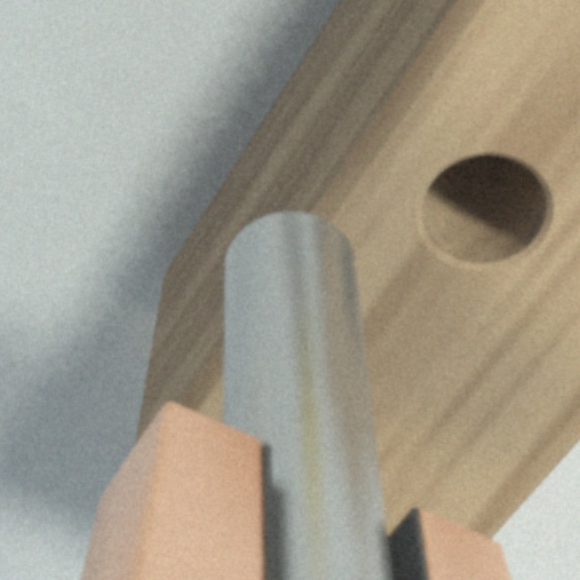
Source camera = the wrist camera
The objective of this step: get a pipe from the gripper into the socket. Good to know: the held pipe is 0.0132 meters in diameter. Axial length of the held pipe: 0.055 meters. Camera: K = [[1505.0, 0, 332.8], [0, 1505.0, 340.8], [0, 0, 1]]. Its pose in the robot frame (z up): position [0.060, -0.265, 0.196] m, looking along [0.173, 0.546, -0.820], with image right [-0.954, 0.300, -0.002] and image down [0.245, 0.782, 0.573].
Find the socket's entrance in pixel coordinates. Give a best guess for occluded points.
x=484, y=213

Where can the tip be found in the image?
x=290, y=267

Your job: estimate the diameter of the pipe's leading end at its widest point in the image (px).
131 px

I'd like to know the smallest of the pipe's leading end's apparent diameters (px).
108 px

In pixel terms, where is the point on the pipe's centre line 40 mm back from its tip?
x=305, y=550

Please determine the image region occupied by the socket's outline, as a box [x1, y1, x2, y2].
[422, 158, 547, 266]

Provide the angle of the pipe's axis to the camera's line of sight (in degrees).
33.9°

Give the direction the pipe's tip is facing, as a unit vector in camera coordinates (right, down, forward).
[-0.05, -0.60, 0.80]

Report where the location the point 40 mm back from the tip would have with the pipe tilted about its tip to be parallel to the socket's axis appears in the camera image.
x=277, y=539

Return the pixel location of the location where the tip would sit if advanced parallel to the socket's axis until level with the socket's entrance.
x=294, y=179

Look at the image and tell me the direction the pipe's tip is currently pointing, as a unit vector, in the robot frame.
[0.04, -0.04, -1.00]

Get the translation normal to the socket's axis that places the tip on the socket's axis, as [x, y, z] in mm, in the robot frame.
[-18.9, 10.5, 0.0]

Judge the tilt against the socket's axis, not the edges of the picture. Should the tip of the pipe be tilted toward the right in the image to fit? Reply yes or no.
yes

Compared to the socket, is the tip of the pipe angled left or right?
Left.

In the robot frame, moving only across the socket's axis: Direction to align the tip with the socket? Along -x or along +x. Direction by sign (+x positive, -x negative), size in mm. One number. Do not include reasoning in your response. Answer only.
-19

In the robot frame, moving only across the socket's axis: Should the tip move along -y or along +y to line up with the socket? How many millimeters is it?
+y, 10 mm

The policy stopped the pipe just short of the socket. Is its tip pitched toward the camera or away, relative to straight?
Its tip is pitched toward the camera.

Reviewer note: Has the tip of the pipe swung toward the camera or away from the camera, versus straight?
The tip has swung 1.9° toward the camera.

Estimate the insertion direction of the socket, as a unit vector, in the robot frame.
[0.00, 0.00, -1.00]

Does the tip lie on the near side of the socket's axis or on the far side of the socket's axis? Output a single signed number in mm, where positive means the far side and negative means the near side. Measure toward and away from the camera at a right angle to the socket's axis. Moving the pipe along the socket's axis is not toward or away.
-6

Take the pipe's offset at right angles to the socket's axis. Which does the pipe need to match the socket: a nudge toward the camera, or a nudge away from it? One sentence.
It needs a nudge away from the camera.

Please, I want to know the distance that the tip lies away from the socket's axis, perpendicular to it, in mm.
22 mm
